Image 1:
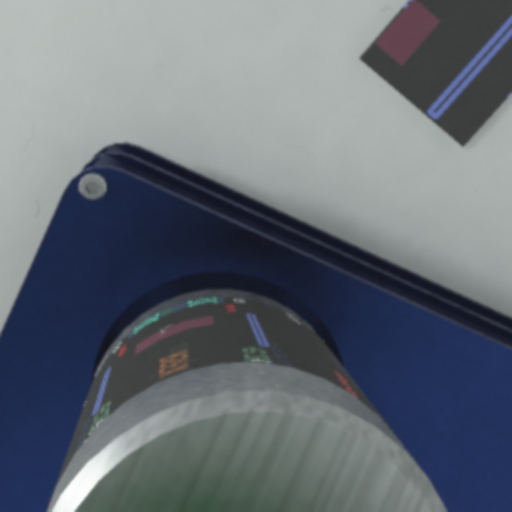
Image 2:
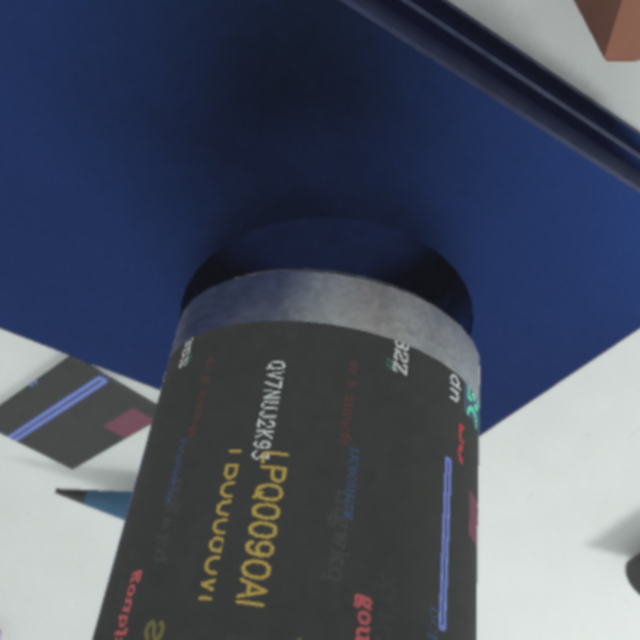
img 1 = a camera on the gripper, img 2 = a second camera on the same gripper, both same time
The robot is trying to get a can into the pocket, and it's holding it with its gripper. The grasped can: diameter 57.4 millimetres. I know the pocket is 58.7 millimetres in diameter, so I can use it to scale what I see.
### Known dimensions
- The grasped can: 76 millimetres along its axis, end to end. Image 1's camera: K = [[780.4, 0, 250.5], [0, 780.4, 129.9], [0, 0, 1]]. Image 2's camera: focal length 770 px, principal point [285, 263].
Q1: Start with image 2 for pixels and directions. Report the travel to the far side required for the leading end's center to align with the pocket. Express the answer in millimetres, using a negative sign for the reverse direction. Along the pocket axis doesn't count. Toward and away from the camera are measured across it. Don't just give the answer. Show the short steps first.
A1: Image 2: leading end at [326, 349], pocket at [325, 328]
Image 1: leading end at [217, 417], pocket at [218, 392]
Let g be the gap along the axis, d the offset away from image 2's camera, and s the offset to the right in image 2
s ≈ 0.3 mm
In image 2 it looks 4.0 mm out along the axis: 0.75 g + 0.66 d = 4.0
In image 1 it looks 5.2 mm out along the axis: 0.48 g - 0.85 d + 0.21 s = 5.2
Solving: g = 7.1 mm, d = -2.0 mm
Answer: 2.0
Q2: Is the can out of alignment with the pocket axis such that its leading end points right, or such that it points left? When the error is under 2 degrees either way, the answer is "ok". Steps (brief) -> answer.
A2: Leading end at [326, 349]
50 mm back along its center line: [286, 628]
If it were straight, that would be at [327, 613]
The difference has a component of 42.0 px left
At about 6.61 px/mm, that's 42.0 / 6.61 = 6.4 mm
Its back end leans asin(6.4 / 50) = 7° that way, so its leading end points right
Answer: Right
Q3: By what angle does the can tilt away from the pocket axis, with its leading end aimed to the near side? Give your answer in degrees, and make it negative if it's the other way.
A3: 11
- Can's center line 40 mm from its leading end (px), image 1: [230, 498]
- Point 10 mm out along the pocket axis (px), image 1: [217, 416]
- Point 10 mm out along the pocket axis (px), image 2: [325, 367]
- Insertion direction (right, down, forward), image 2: [0.04, -0.69, 0.72]
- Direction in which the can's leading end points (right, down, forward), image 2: [0.16, -0.81, 0.57]
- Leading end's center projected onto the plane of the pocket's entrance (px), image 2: [326, 322]
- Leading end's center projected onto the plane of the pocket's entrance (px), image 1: [219, 400]
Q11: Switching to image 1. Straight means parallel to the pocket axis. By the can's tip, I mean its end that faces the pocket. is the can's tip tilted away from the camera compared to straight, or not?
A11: yes
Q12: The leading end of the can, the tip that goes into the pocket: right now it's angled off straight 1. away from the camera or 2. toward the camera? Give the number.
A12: 1
